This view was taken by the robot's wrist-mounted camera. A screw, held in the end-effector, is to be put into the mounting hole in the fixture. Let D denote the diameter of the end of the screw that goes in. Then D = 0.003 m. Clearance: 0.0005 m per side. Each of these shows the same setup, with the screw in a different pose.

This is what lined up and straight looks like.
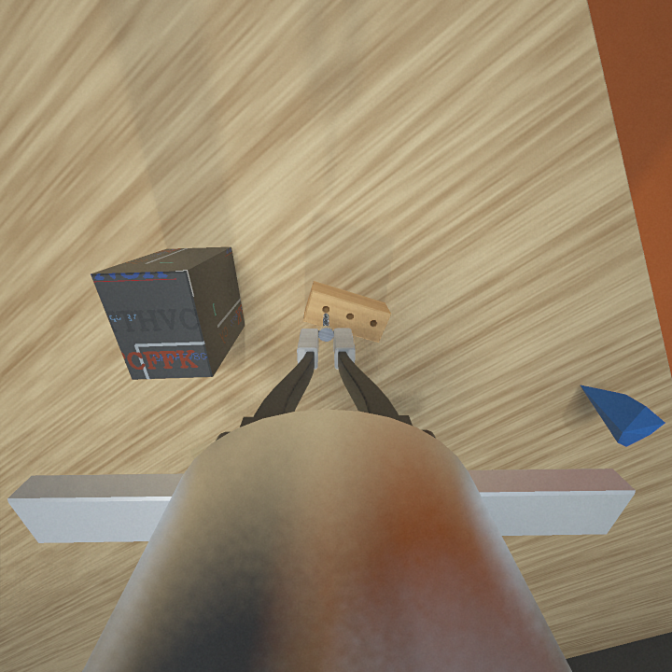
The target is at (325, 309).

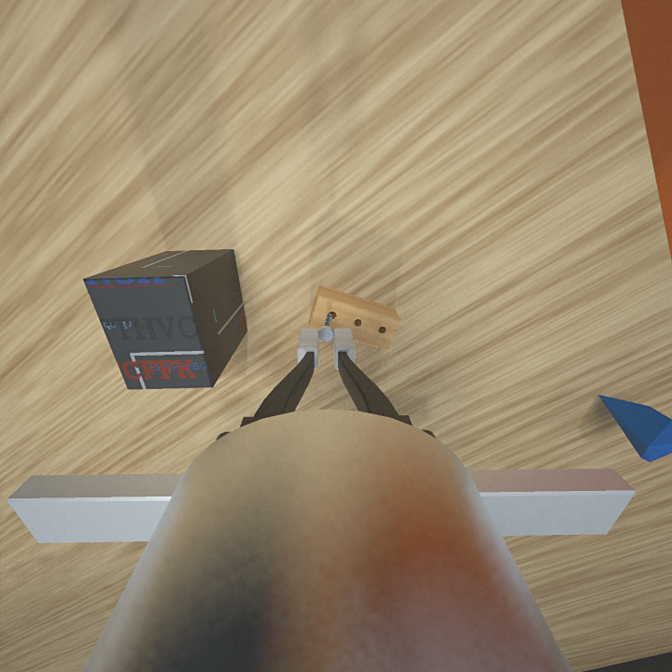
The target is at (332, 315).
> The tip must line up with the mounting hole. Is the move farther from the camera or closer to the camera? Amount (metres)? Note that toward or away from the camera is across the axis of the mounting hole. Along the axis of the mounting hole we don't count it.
0.0001 m closer
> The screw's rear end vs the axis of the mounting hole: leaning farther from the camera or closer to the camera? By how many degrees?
0 degrees
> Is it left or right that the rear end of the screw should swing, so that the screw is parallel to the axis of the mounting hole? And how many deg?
4 degrees right
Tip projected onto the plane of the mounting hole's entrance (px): (329, 315)
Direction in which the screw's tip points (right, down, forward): [0.06, -0.42, 0.90]
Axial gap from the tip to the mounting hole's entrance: 0.0002 m

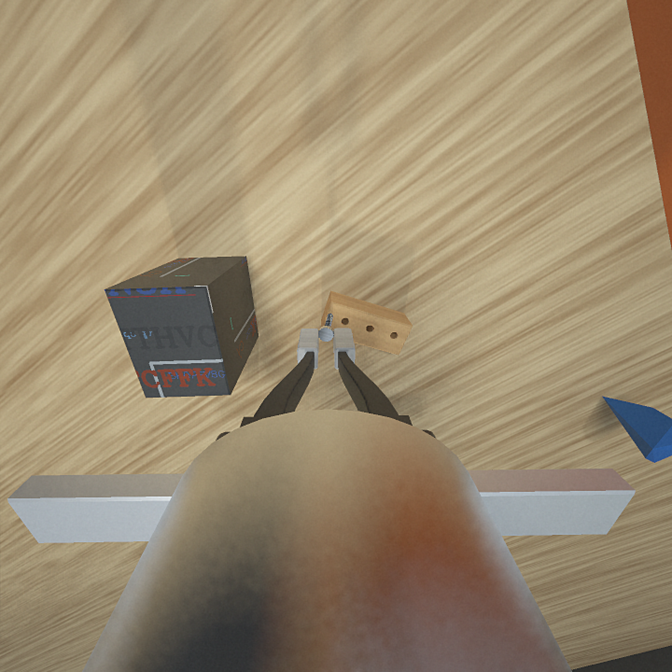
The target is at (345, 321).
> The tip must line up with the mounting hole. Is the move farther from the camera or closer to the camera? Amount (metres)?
0.0043 m farther
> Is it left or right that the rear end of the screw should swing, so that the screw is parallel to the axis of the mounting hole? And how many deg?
6 degrees right
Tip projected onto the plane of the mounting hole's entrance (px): (330, 315)
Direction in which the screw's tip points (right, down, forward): [0.09, -0.43, 0.90]
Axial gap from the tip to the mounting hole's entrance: 0.0003 m

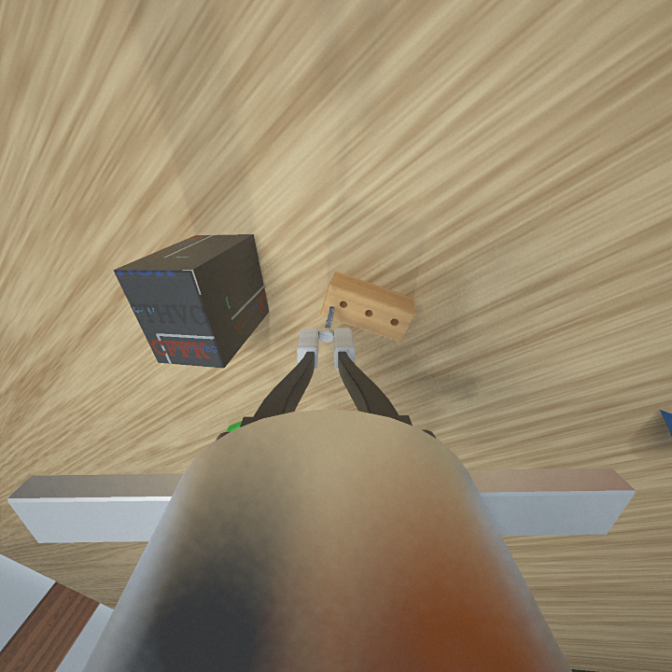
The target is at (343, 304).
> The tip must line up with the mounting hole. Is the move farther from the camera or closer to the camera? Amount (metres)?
0.0018 m closer
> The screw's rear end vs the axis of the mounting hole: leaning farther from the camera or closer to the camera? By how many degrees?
5 degrees farther
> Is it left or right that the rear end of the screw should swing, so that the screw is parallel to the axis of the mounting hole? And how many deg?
5 degrees left
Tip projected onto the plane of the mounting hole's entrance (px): (333, 304)
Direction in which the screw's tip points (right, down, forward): [0.13, -0.62, 0.77]
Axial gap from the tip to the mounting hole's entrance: 0.0046 m
